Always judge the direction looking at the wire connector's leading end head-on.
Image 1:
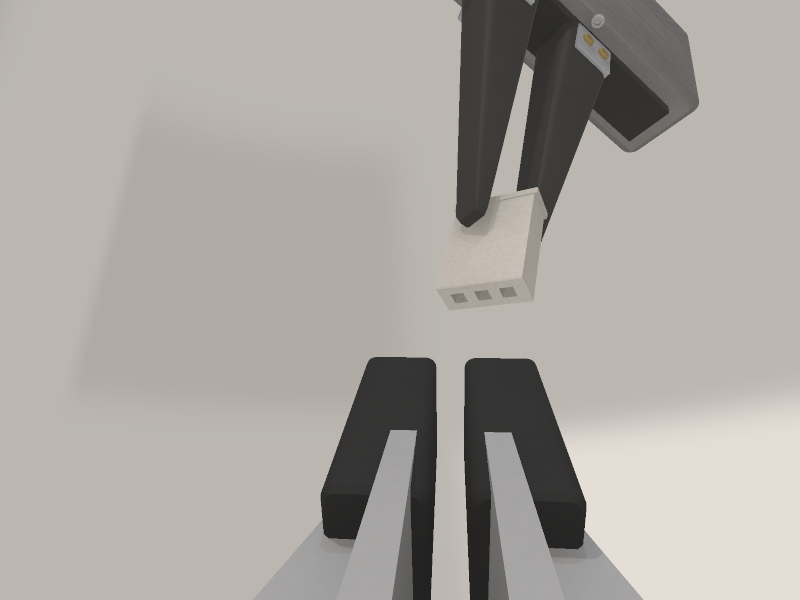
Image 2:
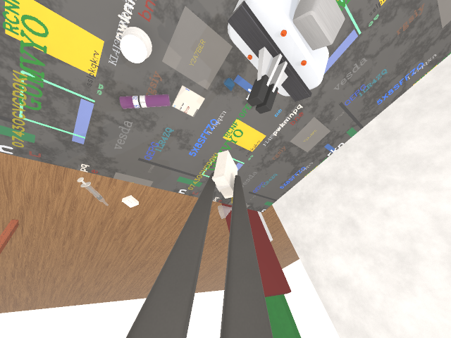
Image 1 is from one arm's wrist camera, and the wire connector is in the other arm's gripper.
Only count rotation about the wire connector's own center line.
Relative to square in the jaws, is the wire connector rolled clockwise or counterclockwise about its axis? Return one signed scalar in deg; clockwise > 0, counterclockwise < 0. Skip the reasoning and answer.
28
